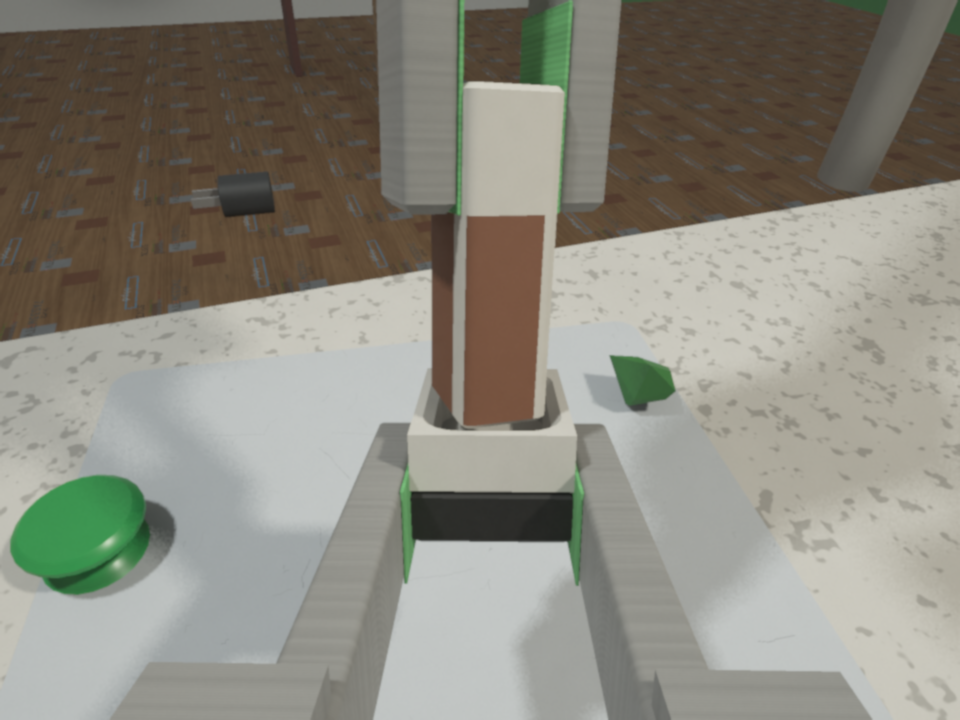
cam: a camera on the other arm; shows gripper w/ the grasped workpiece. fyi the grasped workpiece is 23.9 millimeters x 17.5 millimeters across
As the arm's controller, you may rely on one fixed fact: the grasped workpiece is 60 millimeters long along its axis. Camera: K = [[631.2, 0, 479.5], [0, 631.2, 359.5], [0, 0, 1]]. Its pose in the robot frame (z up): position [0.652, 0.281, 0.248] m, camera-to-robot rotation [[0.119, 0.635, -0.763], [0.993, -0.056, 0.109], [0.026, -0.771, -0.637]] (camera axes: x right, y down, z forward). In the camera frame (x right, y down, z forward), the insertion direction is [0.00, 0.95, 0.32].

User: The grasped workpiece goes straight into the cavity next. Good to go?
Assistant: Not yet. Roll the grasped workpiece 20° clockwise, as seen from its tail end. Move the grasped workpiece 4.1 mm further from the camera. Then slide it straight in.
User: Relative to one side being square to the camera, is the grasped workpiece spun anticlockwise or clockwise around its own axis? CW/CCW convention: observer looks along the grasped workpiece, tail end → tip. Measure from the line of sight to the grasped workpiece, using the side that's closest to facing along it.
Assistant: Anticlockwise
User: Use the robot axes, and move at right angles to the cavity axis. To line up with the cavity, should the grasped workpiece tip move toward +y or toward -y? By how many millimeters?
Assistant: 2.0 mm +y
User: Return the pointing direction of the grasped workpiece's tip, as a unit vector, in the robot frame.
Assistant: [0.34, -0.04, -0.94]
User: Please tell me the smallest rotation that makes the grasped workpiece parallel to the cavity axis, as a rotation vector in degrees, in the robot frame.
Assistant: [1, -1, 0]
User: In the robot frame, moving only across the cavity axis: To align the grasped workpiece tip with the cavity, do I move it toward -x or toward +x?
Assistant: -x
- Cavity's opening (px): (492, 397)
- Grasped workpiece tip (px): (485, 402)
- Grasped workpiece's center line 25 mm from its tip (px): (488, 283)
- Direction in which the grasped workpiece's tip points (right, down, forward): [-0.02, 0.94, 0.34]
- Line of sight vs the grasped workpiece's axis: 67°
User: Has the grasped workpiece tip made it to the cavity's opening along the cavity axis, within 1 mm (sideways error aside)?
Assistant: Yes
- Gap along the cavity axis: 0.6 mm
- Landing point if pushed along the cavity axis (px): (485, 404)
